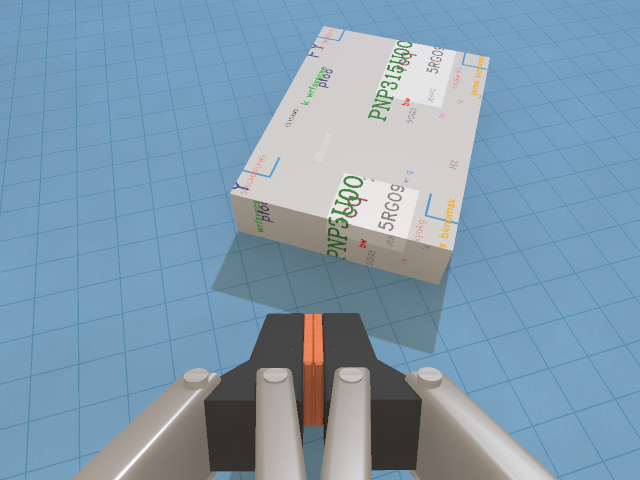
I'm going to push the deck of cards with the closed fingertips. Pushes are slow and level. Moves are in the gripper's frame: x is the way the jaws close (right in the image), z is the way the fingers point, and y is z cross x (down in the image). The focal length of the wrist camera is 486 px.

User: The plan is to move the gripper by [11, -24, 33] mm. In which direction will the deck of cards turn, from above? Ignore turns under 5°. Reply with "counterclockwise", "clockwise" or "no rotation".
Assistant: no rotation
